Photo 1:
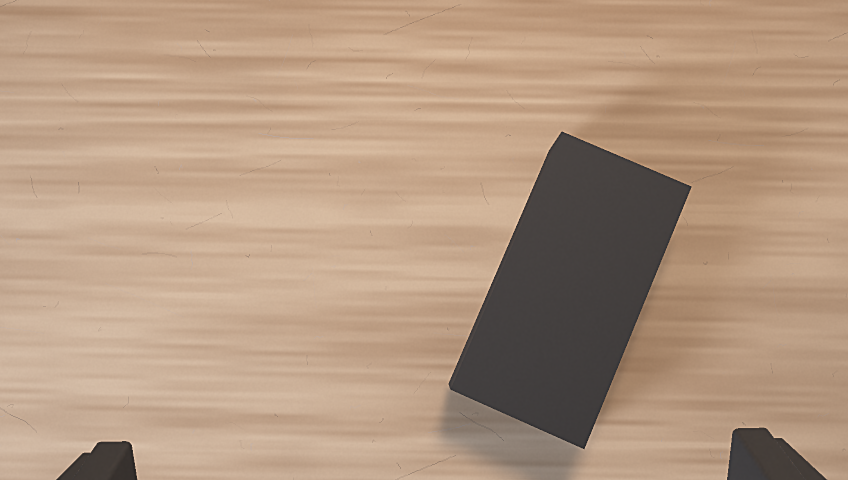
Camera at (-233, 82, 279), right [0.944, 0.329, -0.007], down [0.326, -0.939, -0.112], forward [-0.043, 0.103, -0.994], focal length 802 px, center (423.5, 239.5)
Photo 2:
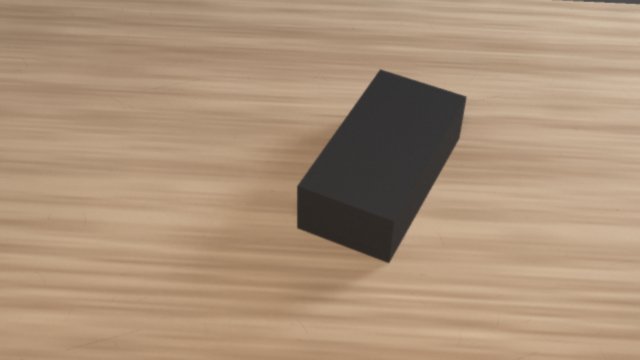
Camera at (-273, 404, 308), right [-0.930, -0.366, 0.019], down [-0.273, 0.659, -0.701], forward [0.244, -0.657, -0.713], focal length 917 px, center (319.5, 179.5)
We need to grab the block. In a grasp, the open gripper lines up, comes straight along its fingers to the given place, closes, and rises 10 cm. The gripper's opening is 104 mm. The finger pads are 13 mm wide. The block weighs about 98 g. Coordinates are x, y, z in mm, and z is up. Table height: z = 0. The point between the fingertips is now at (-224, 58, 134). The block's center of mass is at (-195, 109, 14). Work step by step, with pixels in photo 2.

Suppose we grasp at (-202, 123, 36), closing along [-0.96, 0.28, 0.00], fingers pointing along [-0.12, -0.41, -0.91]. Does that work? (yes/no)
Open fingertips: (298, 99) and (497, 204)
Their height above the table: 36 mm
Way in: clear.
Between the pads: nothing. They close 6 mm short of it.
Answer: no
